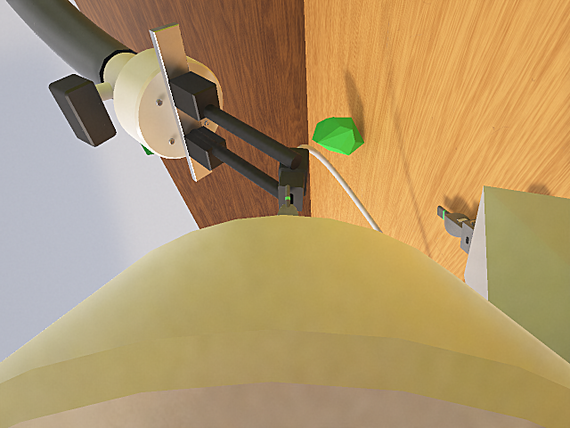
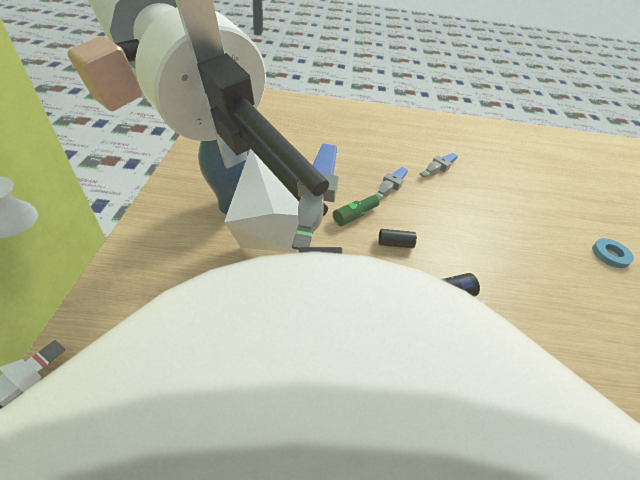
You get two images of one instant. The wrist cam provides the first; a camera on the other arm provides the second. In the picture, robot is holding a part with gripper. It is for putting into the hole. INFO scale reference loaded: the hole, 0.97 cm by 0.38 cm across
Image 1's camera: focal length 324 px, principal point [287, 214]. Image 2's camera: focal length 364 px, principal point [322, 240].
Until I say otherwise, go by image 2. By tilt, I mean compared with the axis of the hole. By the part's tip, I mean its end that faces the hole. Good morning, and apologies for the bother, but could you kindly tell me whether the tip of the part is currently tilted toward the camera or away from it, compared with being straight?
Toward
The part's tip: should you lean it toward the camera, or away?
away
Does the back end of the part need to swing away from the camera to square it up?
No
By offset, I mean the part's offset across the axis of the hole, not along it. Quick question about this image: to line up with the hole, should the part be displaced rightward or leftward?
It should be displaced rightward.
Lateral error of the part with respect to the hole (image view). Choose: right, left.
Left
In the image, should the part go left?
No
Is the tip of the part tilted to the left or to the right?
The tip is tilted to the left.
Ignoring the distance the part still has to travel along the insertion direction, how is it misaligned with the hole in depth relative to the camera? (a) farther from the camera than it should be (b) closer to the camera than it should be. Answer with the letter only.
b
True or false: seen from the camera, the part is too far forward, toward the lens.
True
